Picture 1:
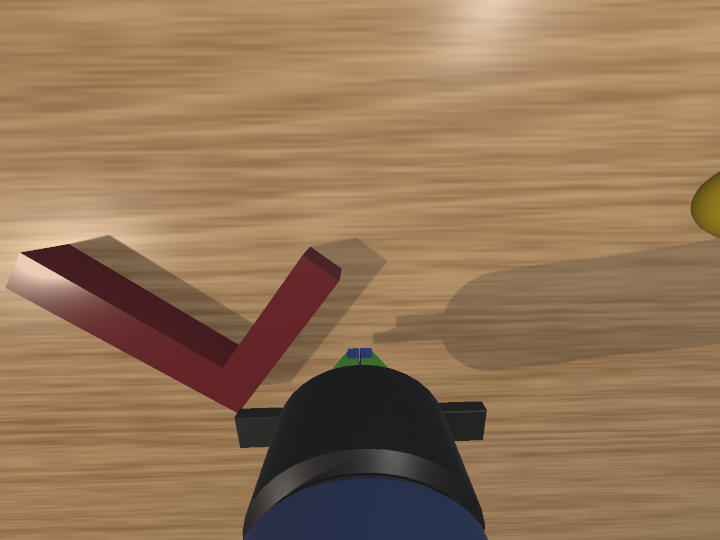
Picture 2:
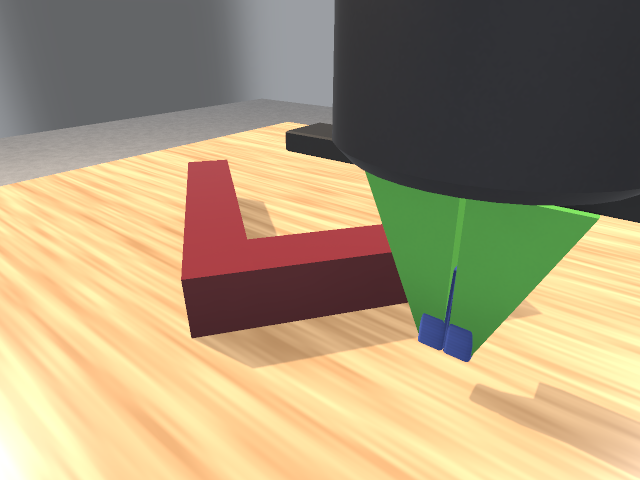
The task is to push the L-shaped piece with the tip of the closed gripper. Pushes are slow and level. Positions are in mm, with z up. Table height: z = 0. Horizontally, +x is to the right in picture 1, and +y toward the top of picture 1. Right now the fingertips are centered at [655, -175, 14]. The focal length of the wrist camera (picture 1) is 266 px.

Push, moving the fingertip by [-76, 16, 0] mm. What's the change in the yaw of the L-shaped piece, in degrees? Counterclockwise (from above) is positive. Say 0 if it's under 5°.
0

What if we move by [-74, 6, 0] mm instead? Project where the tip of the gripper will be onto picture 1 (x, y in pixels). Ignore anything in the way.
[241, 345]
